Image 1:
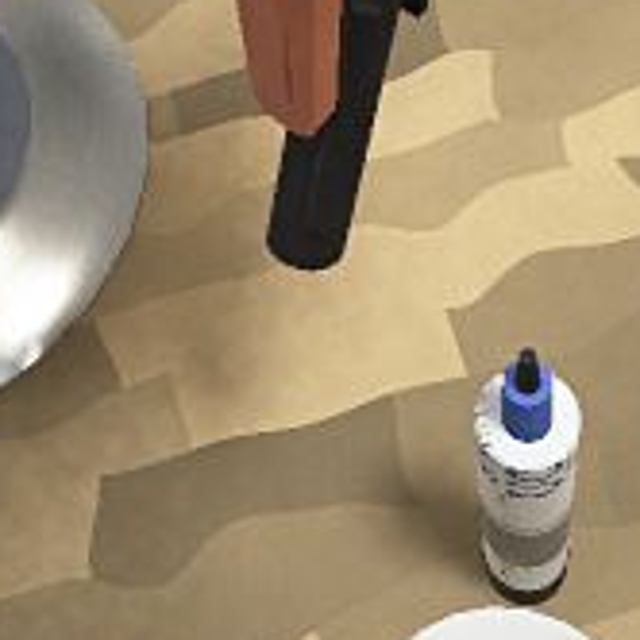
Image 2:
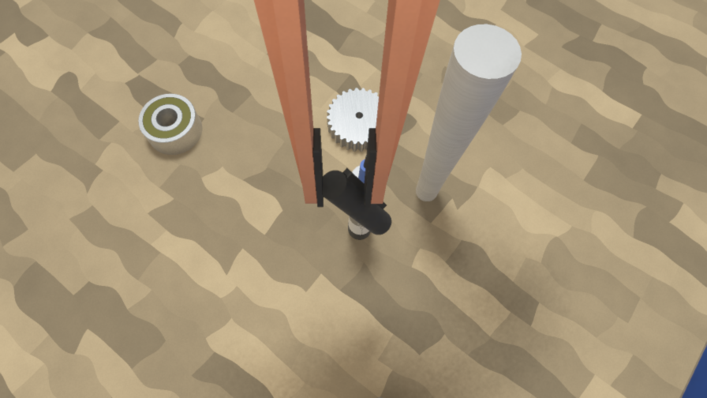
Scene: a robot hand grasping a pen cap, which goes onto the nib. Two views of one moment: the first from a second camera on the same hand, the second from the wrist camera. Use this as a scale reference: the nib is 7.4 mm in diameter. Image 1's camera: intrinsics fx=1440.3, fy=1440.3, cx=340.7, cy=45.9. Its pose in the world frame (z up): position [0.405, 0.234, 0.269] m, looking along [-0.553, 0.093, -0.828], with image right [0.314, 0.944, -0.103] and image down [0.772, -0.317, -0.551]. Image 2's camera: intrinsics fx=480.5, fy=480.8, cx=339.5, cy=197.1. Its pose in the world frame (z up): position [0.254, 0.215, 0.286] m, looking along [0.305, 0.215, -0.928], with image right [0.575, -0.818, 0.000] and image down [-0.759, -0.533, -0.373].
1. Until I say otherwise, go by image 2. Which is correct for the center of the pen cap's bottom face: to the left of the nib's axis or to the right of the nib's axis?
right
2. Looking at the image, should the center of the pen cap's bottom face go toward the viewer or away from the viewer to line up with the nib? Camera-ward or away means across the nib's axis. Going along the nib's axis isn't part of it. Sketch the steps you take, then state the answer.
Image 2: leading end at (379, 223), nib at (368, 156)
Image 1: leading end at (305, 244), nib at (527, 355)
Let g be the gap along the axis, d the offset away from image 2's camera, and s the offset to the right in image 2
s ≈ 9.8 mm
In image 2 it looks -27.2 mm out along the axis: 0.45 g + 0.89 d - 0.04 s = -27.2
In image 1 it looks 13.6 mm out along the axis: 0.37 g - 0.62 d - 0.69 s = 13.6
Solving: g = 2.5 mm, d = -31.4 mm
So: away
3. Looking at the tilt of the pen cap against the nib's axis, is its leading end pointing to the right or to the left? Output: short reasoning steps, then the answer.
Leading end at (379, 223)
30 mm back along its center line: (350, 199)
If it were straight, that would be at (386, 196)
The difference has a component of 34.9 px to the left
At about 2.73 px/mm, that's 34.9 / 2.73 = 12.8 mm
Its top leans asin(12.8 / 30) = 25° that way, so its leading end points to the right
So: right
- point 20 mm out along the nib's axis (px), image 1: (528, 291)
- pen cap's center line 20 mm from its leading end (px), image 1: (329, 130)
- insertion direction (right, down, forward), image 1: [0.10, 0.55, 0.83]
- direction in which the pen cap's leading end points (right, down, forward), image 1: [-0.16, 0.80, 0.58]
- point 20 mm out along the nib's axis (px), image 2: (370, 134)
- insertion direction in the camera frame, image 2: [0.00, 0.37, 0.93]
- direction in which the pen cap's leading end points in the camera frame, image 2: [0.43, 0.34, 0.84]
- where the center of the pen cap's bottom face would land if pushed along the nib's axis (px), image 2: (379, 224)
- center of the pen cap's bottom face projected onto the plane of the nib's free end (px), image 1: (307, 251)
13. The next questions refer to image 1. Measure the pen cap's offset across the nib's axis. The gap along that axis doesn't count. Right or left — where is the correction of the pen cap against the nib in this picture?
Right
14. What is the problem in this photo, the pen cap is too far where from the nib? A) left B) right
A
